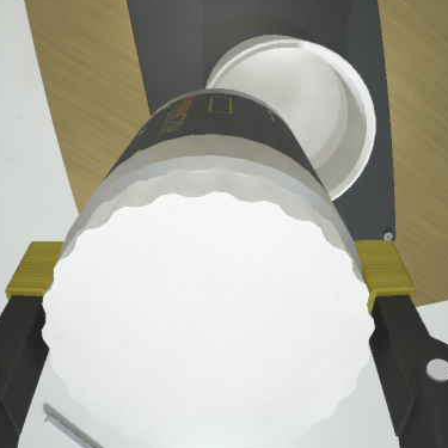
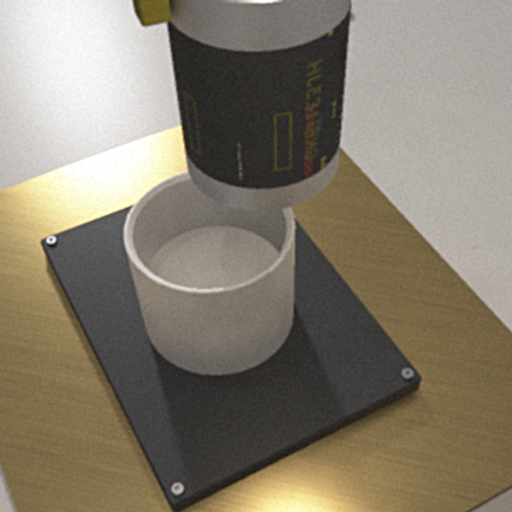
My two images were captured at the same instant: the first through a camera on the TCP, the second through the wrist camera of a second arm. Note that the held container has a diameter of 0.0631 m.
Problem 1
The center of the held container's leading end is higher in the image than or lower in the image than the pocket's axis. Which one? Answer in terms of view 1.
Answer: lower

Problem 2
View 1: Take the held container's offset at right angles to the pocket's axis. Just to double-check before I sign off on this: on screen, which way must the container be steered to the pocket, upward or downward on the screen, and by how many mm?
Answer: Upward, 12.3 mm

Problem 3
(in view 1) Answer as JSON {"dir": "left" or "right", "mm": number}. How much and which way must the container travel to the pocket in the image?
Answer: {"dir": "right", "mm": 28.2}

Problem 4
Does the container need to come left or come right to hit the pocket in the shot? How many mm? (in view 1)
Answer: Right, 28.2 mm

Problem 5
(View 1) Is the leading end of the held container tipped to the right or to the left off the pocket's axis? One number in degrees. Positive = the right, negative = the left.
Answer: 0

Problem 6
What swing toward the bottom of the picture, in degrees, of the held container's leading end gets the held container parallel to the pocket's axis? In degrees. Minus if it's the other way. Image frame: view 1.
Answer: 0

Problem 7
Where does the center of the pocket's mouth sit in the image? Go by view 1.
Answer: (288, 130)

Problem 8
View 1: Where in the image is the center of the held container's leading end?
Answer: (216, 173)

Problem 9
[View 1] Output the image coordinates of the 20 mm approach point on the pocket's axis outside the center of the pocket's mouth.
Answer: (295, 143)

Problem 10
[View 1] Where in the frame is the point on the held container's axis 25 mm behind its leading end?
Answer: (214, 197)

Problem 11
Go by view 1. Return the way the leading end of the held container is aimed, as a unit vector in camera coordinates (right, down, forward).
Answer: [0.00, -0.39, 0.92]

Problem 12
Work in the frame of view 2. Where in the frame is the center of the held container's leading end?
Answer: (262, 160)

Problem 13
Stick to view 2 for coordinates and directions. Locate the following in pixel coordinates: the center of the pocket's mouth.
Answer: (209, 225)

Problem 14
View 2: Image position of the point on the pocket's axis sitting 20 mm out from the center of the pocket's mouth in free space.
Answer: (205, 190)

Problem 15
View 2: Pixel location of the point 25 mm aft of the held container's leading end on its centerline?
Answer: (261, 110)

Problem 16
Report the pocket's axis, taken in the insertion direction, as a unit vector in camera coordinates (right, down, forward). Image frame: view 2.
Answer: [0.03, 0.58, 0.81]

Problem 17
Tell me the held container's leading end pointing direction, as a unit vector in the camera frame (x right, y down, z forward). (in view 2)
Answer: [0.03, 0.58, 0.81]

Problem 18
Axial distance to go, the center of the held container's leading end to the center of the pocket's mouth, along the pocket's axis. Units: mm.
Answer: 17.0 mm

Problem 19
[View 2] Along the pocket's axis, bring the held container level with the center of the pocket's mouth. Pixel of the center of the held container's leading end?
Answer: (263, 190)

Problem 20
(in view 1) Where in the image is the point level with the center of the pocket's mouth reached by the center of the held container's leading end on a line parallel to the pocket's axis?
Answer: (216, 160)
